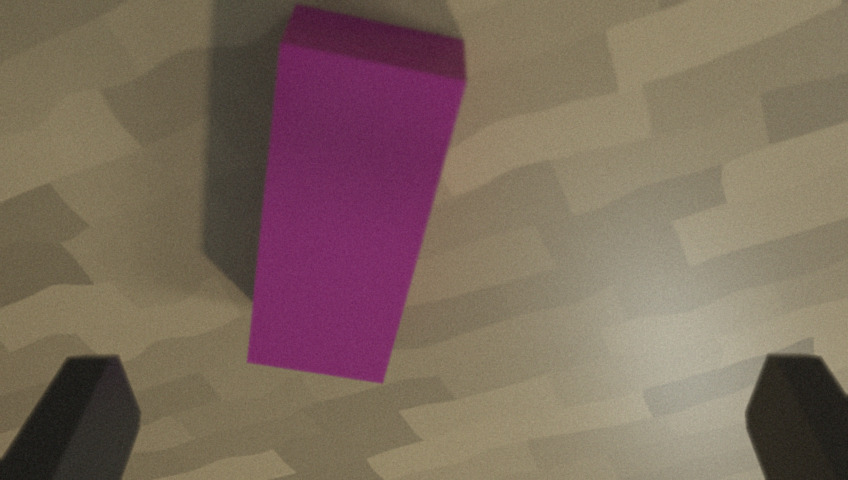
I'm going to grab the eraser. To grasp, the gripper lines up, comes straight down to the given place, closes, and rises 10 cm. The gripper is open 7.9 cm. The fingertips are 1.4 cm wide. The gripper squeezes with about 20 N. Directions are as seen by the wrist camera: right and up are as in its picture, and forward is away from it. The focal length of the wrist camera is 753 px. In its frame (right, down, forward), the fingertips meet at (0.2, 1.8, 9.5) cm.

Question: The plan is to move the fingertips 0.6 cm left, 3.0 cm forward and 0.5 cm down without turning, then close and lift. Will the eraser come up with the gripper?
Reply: No

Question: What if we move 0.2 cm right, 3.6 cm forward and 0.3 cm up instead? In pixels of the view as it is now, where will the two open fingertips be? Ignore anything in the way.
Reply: (219, 328) and (673, 327)

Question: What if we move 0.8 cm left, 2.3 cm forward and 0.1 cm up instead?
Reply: (136, 351) and (640, 350)
